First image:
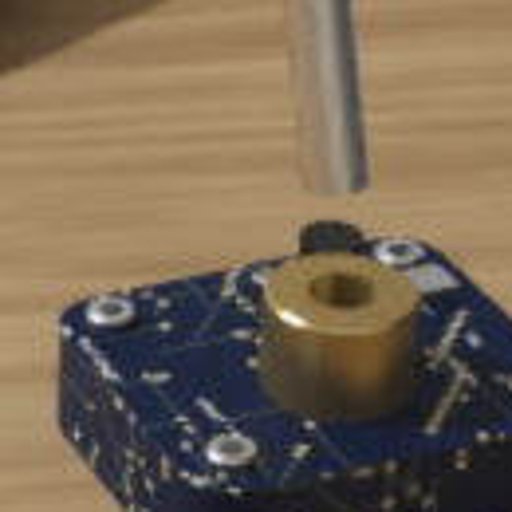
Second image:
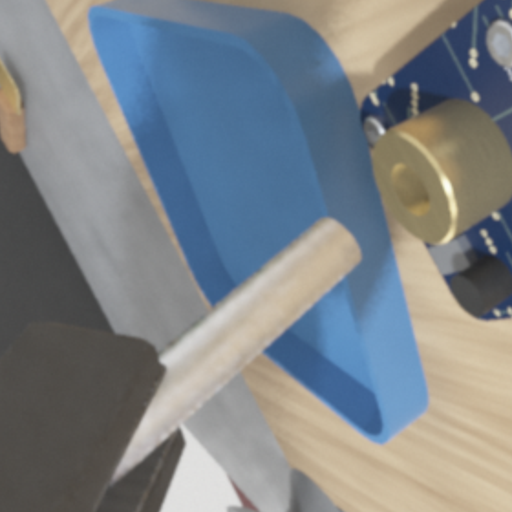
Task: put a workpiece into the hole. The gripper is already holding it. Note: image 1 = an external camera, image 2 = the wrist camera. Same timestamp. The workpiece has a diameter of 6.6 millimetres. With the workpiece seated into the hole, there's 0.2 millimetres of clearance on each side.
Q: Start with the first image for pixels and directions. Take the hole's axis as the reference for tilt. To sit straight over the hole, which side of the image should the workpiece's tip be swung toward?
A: Left
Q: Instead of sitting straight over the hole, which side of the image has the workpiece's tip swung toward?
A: Right
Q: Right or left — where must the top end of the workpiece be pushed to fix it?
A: It must be pushed to the right.
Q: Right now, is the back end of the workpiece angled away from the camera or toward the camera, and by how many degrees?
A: Away from the camera, 6 degrees
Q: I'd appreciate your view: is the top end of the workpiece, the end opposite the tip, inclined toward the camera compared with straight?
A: No
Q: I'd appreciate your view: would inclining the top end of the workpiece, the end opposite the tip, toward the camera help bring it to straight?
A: Yes
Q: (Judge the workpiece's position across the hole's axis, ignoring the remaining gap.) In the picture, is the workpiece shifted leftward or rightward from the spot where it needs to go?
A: It's shifted leftward.
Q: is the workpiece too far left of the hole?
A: yes
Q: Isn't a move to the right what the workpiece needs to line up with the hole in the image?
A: Yes
